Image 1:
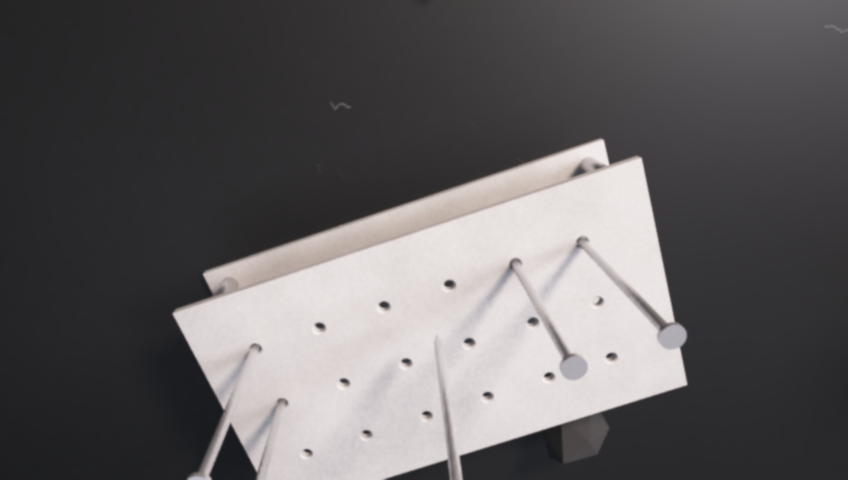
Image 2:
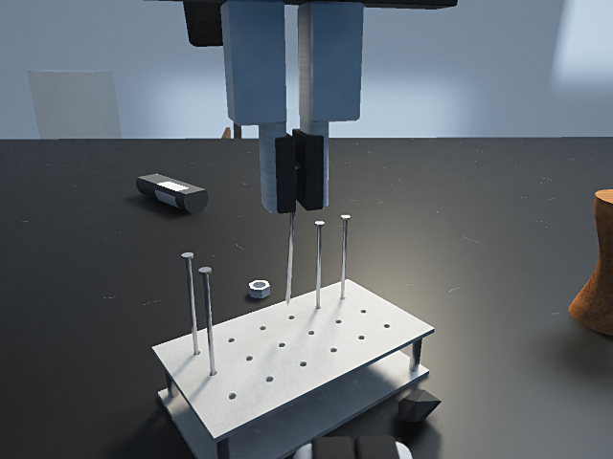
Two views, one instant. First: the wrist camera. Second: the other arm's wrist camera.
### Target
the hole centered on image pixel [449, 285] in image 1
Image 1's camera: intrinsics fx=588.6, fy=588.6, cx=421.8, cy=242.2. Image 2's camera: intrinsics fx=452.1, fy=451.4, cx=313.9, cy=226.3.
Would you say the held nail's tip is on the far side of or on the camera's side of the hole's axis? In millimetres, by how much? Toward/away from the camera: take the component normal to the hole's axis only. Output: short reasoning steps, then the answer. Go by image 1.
Image 1: leading end at [437, 334], hole at [449, 285]
Image 2: leading end at [287, 305], hole at [291, 317]
Let g be the gap along the axis, d the offset away from image 1's camera, and s the offset to the right in image 1
s ≈ -5.1 mm
In image 1 it looks 10.1 mm out along the axis: 0.41 g + 0.91 d + 0.04 s = 10.1
In image 2 it looks 5.6 mm out along the axis: 0.85 g - 0.47 d + 0.24 s = 5.6
Solving: g = 11.4 mm, d = 6.2 mm
Final answer: 6.2 mm to the far side
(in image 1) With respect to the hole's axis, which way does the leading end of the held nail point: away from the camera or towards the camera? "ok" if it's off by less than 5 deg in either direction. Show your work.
If it were straight, the held nail would be seen about 29° from end-on
It's seen about 38° from end-on
Its rear end leans 38 - 29 = 9° away from the camera, so its leading end points towards the camera
Final answer: Towards
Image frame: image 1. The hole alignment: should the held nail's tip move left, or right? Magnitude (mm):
5.1 mm right
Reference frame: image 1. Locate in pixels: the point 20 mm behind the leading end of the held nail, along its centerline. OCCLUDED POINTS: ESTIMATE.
[445, 396]
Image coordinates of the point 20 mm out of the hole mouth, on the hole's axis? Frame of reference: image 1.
[458, 323]
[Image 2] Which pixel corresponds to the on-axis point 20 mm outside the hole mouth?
[291, 282]
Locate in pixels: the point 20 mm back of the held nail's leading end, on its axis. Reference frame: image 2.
[289, 271]
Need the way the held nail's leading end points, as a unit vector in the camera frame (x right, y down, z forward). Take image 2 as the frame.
[-0.07, 0.87, 0.49]
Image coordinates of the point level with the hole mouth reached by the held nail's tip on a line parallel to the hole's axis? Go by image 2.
[287, 326]
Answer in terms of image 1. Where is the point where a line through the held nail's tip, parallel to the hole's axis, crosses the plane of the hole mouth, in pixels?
[433, 312]
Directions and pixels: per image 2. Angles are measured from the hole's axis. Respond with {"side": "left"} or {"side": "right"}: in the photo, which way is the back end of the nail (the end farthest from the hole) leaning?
{"side": "right"}
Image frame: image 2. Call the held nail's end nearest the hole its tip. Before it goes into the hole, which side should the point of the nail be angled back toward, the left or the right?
It should be angled back toward the right.
